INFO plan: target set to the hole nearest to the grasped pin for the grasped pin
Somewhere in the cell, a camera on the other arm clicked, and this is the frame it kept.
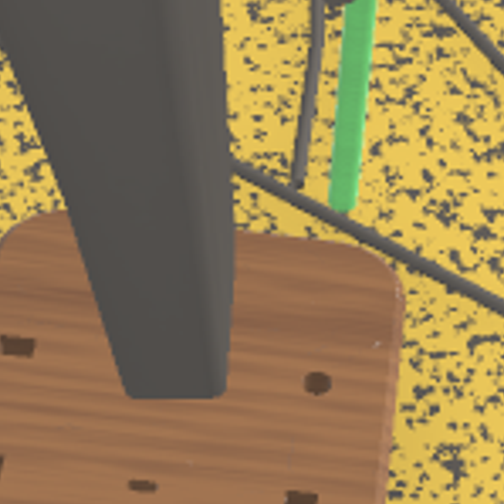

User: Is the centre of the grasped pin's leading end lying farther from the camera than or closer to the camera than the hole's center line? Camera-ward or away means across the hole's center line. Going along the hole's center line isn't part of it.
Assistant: closer
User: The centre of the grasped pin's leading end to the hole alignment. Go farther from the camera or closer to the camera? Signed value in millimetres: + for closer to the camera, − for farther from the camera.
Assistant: -2.4
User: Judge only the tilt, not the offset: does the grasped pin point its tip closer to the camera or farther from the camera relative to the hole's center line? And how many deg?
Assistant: closer, 4.5 degrees
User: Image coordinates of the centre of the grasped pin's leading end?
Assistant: [342, 201]
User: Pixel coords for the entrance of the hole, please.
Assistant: [316, 382]
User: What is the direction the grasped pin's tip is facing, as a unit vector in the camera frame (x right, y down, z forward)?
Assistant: [-0.08, 0.70, 0.71]
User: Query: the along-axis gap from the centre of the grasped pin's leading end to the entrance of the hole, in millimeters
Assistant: 45.1 mm
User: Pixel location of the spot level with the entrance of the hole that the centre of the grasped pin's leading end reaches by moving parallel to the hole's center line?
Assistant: [321, 395]
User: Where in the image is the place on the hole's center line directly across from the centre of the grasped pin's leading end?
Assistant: [336, 187]
